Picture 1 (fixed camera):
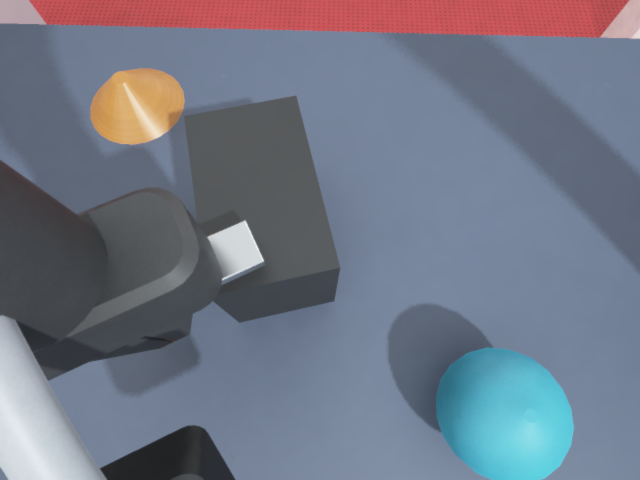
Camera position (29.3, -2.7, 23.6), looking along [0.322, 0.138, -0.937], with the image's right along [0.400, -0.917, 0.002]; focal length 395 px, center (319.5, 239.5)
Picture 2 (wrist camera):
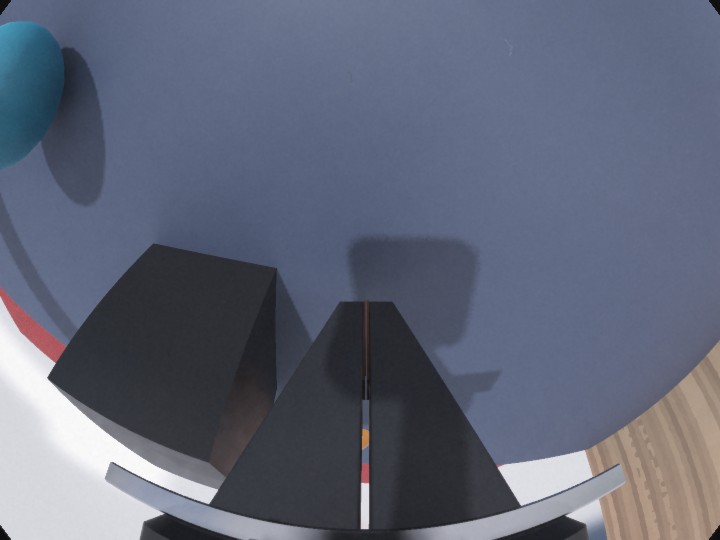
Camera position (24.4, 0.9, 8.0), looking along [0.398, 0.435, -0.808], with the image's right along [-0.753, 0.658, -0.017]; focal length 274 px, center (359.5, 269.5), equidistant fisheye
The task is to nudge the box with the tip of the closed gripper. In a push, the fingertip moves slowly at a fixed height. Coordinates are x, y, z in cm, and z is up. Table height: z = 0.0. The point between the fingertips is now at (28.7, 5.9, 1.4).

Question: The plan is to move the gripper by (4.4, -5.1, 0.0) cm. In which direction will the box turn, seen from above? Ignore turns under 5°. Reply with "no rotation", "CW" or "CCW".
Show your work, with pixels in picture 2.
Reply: The push goes from (366, 312) to (185, 286).
In picture 2, it goes mostly left.
The center of mass is at (196, 391). Projected to the push's height, it's at (212, 353).
The push's line passes above the center of mass.
Pushing left, above the center of mass, turns it counterclockwise.
Answer: CCW
